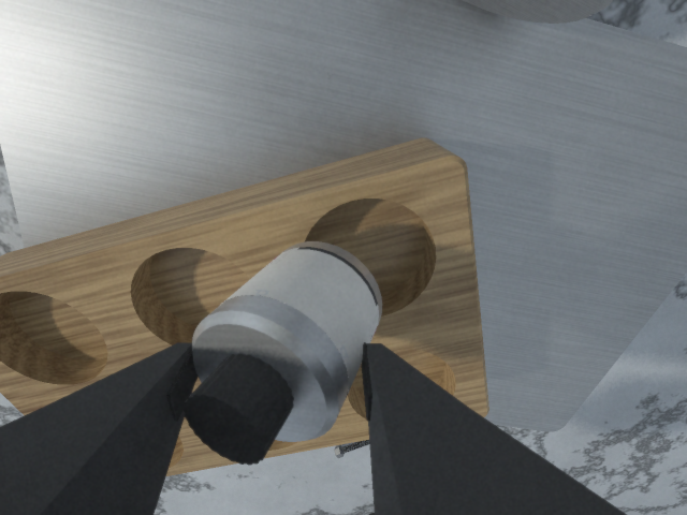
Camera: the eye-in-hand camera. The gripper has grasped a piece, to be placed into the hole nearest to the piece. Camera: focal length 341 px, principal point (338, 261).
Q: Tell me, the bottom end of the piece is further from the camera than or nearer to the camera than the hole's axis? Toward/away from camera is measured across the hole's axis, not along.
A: further

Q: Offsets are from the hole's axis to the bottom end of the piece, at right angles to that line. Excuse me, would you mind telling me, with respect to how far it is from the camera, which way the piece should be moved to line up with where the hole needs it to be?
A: Nearer the camera

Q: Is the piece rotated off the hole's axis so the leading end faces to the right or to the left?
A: right

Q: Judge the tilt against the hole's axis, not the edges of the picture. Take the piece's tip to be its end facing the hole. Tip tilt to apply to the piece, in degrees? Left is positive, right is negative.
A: +22°

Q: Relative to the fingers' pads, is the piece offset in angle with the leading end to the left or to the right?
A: right

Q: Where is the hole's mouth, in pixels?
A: (368, 263)

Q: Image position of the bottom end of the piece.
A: (326, 293)

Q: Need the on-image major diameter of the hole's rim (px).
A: 136

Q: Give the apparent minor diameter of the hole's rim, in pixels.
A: 118

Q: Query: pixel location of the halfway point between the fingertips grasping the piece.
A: (281, 354)

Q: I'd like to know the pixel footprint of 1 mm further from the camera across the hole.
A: 2.6

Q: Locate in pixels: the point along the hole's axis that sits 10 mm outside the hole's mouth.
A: (371, 278)

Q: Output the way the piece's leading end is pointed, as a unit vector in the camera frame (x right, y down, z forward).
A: [0.36, -0.44, 0.83]

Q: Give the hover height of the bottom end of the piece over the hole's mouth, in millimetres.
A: 7

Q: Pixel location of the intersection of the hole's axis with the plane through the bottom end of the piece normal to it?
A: (370, 273)

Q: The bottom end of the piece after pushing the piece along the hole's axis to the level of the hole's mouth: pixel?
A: (326, 283)

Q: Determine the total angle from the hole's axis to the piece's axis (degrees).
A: 22
